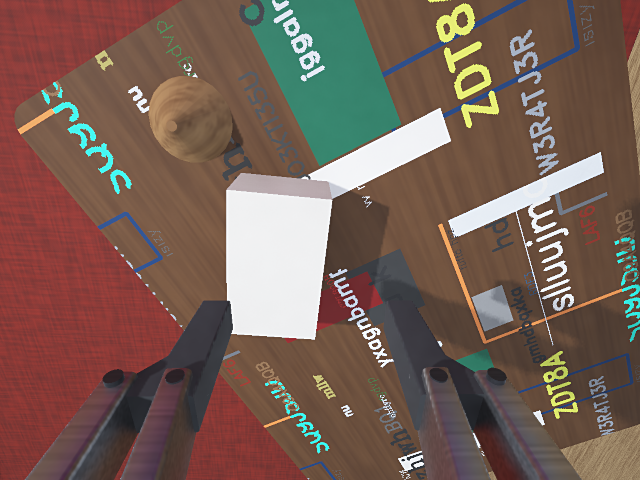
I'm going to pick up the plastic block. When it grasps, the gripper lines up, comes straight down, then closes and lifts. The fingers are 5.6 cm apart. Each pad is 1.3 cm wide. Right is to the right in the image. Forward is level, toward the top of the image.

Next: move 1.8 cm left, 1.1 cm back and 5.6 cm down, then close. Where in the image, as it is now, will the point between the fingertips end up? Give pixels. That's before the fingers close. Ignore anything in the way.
[275, 269]

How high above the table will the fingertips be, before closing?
2.7 cm

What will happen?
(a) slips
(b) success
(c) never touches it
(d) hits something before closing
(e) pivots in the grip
b

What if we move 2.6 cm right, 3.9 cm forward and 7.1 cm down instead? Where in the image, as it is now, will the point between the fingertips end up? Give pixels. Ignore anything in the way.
[359, 168]

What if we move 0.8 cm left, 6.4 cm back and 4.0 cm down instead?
[296, 367]
